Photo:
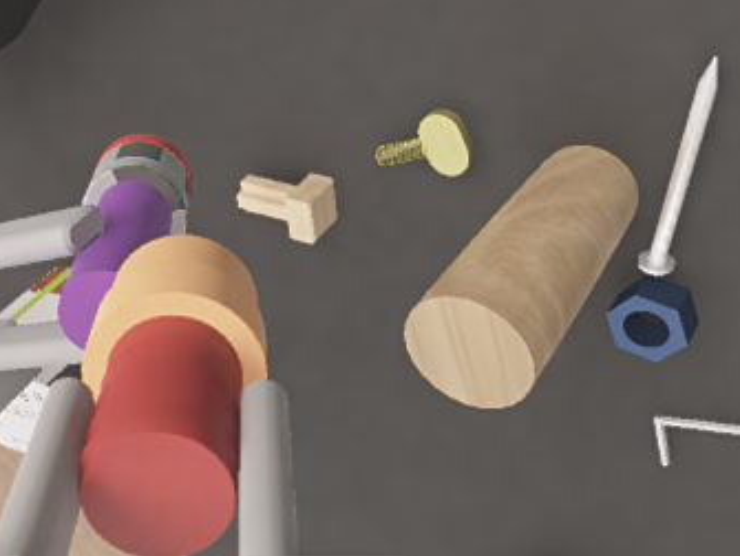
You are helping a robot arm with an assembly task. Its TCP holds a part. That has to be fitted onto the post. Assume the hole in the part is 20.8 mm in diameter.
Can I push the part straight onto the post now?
No. Shift the part 15.7 mm left and 8.2 mm away from the camera. Then slide it straight on.
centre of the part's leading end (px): (185, 304)
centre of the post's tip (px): (105, 315)
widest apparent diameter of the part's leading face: 146 px
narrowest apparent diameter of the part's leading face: 132 px
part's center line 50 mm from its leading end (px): (167, 428)
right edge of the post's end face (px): (152, 325)
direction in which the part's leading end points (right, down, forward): [-0.01, -0.49, 0.87]
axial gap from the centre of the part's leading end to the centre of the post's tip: 3.6 mm
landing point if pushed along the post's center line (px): (186, 296)
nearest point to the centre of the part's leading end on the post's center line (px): (103, 322)
